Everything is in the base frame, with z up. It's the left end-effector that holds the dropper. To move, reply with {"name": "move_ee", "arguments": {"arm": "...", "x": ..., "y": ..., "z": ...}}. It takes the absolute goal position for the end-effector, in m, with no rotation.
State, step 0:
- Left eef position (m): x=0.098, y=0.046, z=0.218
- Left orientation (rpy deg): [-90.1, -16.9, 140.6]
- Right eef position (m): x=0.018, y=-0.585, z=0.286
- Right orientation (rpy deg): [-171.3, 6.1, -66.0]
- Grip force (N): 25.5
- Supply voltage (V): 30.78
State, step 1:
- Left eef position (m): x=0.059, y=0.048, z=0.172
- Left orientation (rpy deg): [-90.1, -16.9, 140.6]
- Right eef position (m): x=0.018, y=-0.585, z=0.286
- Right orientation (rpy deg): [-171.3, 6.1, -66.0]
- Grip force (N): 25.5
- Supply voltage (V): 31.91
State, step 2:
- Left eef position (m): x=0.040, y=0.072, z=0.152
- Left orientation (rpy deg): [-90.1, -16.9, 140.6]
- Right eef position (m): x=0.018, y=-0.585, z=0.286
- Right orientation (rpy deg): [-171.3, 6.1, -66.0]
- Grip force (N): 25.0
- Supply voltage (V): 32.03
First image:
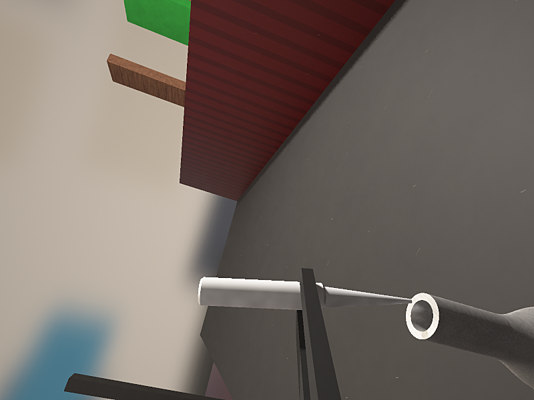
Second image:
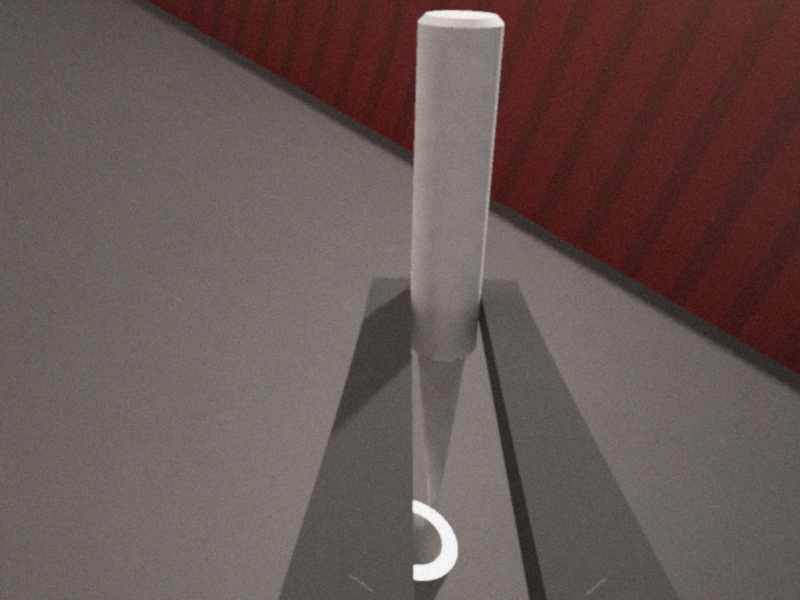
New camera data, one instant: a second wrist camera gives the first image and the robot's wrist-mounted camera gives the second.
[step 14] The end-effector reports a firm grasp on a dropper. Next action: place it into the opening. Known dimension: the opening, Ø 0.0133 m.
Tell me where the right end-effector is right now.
x=0.018, y=-0.585, z=0.286
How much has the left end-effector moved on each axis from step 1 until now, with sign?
x=-0.019, y=0.024, z=-0.020
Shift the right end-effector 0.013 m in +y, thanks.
{"name": "move_ee", "arguments": {"arm": "right", "x": 0.018, "y": -0.572, "z": 0.286}}
